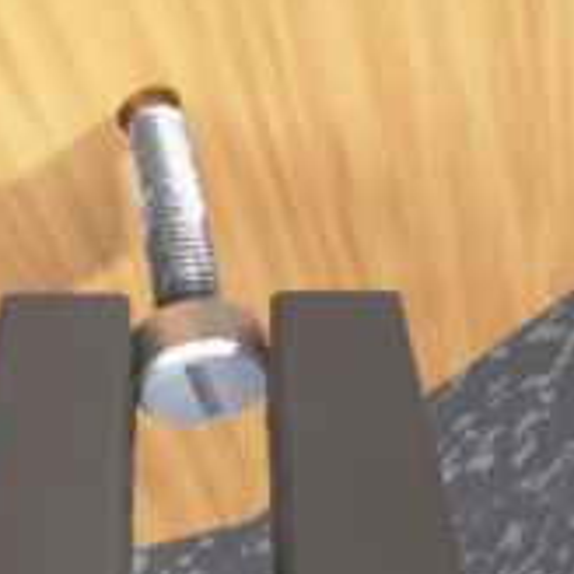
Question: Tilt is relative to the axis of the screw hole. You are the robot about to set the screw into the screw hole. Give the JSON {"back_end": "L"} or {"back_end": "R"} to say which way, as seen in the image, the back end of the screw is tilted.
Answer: {"back_end": "L"}
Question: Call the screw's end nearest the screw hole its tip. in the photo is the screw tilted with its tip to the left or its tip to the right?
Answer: right
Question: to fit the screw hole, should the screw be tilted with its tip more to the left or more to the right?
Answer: left
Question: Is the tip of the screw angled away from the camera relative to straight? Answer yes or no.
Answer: yes
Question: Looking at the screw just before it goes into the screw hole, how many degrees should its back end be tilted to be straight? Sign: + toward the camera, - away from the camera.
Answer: -4°
